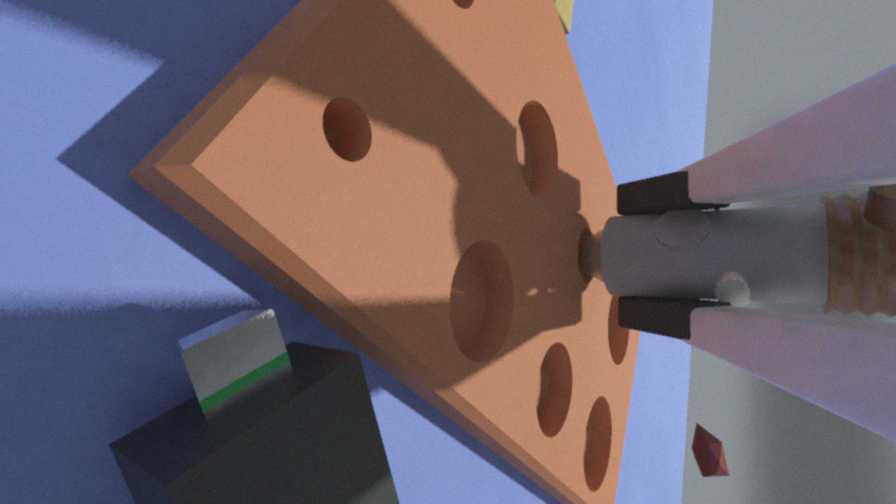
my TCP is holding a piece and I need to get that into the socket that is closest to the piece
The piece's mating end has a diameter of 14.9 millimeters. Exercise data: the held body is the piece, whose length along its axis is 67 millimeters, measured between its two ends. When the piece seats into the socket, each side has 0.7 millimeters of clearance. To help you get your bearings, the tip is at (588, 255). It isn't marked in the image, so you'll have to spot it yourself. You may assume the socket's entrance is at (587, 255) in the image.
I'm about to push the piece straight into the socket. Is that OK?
Yes. It's lined up and straight, so guide it straight in.
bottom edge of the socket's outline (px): (587, 283)
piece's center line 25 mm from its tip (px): (685, 255)
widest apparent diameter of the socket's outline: 56 px
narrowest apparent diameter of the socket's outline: 19 px
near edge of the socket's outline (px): (577, 255)
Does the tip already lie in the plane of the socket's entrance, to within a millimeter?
yes
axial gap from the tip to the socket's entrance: 0.4 mm
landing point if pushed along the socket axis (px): (587, 255)
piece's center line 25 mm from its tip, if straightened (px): (685, 255)
